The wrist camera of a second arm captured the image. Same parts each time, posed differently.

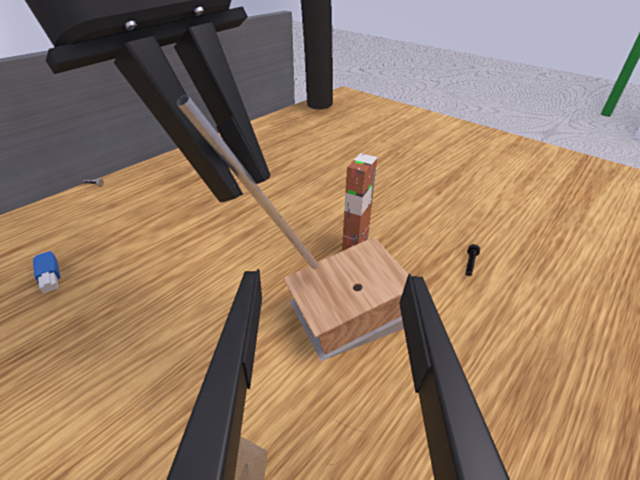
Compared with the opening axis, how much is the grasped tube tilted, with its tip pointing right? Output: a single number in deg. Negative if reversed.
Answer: 12

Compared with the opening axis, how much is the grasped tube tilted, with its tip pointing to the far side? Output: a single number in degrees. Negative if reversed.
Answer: 15
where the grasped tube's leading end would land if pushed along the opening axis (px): (317, 276)

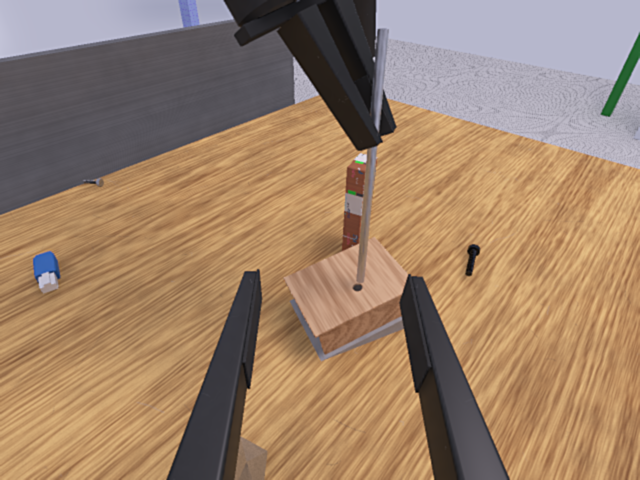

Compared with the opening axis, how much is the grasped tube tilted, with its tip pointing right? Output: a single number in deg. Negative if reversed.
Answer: -10

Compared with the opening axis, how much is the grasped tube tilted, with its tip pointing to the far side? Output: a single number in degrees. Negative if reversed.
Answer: -11
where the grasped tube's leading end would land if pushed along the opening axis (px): (360, 284)

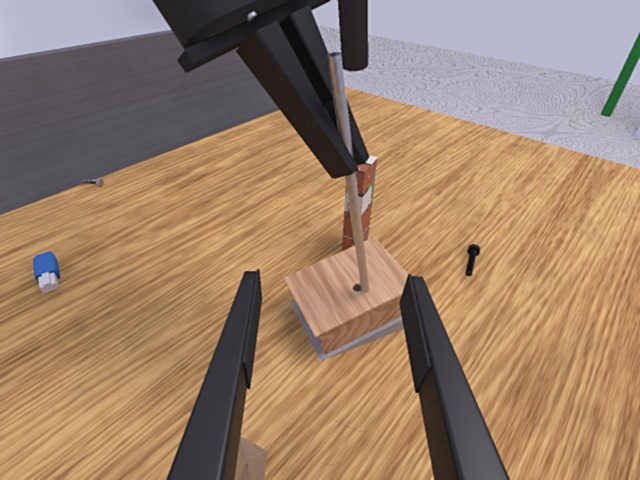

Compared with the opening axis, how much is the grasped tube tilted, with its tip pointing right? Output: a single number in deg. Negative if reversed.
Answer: 0

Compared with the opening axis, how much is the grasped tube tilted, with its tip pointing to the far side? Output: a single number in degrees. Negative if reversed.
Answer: 0
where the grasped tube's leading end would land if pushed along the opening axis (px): (365, 292)

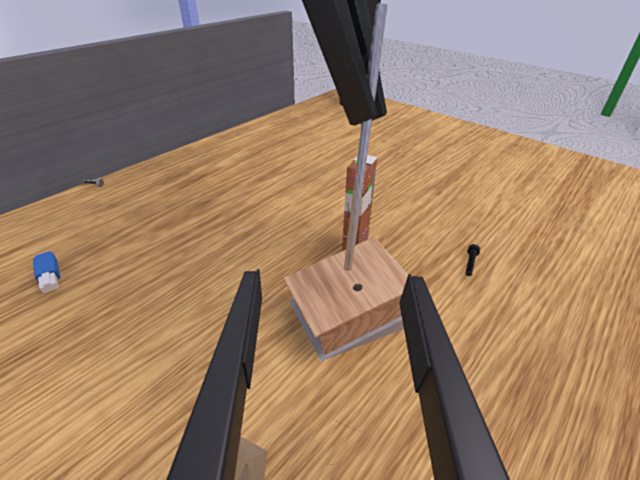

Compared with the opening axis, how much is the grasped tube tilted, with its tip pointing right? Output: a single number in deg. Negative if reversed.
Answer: -14

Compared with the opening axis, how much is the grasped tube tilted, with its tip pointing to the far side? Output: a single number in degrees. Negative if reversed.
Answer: -16
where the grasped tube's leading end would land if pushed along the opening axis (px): (350, 284)

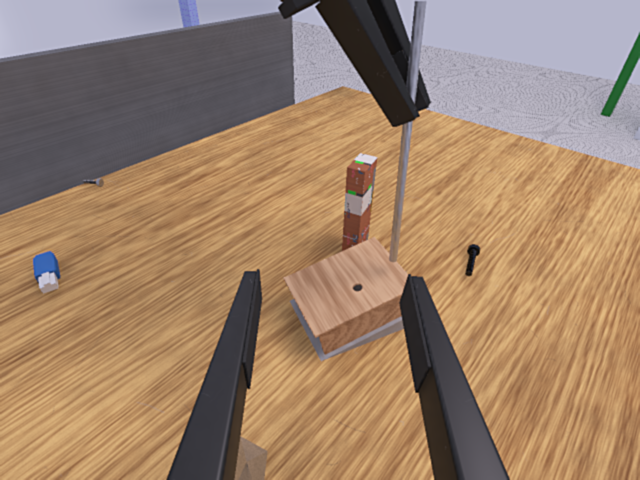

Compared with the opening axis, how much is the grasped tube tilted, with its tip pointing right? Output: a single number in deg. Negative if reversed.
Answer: -8

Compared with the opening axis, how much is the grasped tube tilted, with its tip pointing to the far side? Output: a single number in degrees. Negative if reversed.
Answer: -12
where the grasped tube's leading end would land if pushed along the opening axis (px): (393, 269)

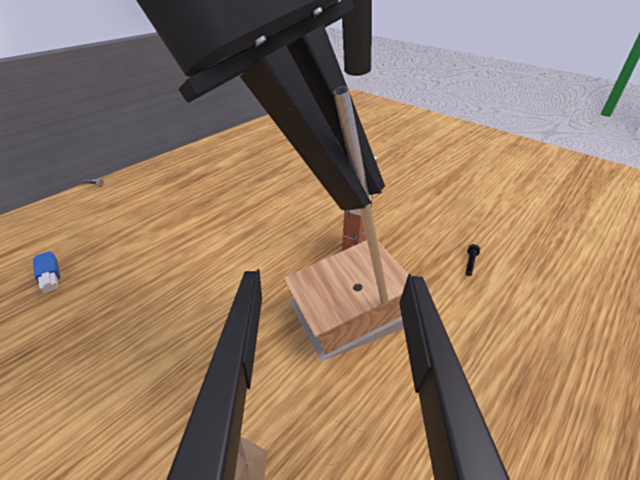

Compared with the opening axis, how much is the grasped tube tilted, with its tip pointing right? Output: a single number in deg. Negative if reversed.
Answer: 4

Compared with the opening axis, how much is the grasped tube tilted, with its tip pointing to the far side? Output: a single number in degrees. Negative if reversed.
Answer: 7
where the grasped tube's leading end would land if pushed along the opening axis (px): (384, 301)

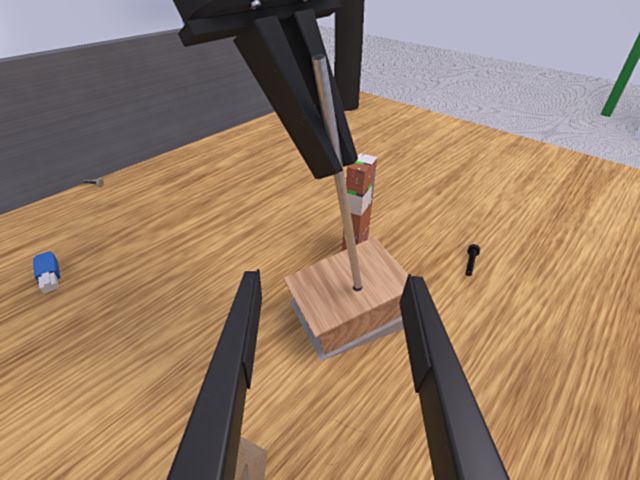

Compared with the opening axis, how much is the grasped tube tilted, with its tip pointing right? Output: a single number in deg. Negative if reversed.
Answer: 1

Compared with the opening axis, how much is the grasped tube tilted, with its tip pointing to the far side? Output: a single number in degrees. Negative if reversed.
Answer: 1
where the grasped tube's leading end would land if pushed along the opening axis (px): (358, 287)

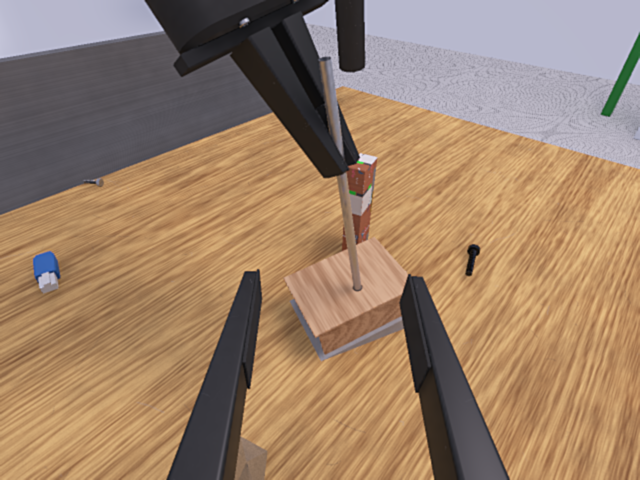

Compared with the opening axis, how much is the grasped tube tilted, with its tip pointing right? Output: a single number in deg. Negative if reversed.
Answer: 0

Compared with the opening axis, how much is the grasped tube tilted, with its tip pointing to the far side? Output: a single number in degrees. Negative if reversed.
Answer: 0
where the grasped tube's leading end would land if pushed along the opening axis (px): (357, 287)
